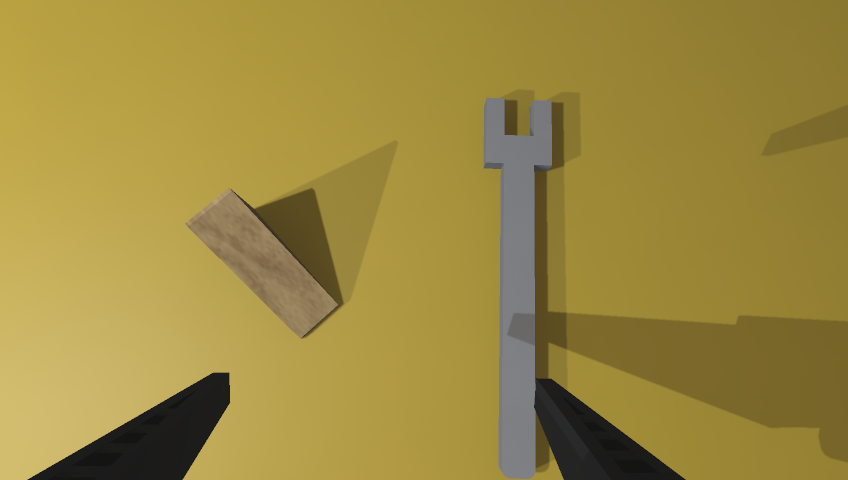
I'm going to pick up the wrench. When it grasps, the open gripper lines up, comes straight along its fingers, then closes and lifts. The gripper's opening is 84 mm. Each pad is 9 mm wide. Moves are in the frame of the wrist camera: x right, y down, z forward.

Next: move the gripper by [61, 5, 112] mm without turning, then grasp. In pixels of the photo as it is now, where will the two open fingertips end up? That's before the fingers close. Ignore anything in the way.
[441, 331] and [609, 334]

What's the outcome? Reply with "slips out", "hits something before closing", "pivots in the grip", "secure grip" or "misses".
secure grip

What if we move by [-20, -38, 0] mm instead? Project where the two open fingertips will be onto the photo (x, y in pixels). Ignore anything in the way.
[157, 247] and [463, 255]

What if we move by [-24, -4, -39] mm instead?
[35, 421] and [458, 428]

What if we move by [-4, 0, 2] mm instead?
[217, 385] and [519, 390]

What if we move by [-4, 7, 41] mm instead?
[263, 374] and [500, 378]
